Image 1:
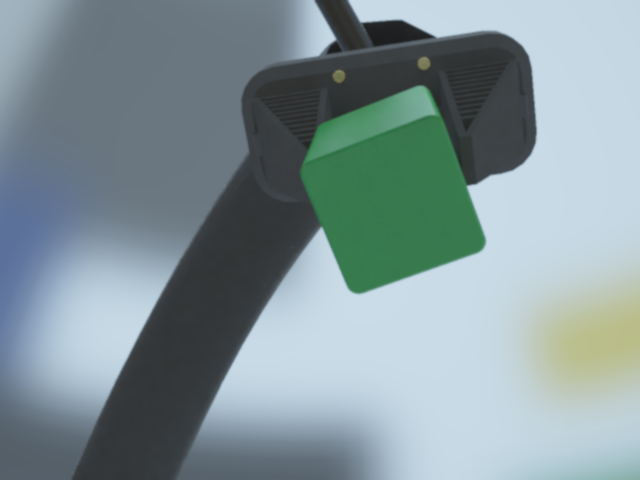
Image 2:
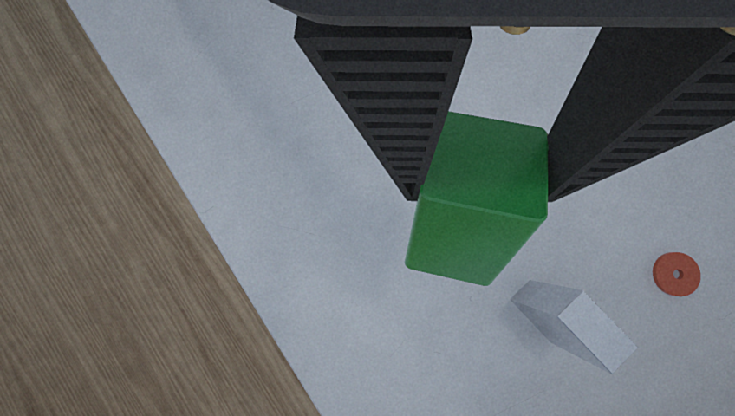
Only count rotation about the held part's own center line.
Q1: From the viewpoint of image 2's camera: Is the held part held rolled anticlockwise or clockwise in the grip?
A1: Clockwise
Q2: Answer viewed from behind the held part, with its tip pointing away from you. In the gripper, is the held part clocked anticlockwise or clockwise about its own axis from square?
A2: Clockwise
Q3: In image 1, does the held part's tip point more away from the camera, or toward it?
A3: Toward
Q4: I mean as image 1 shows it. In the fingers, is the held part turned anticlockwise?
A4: Yes
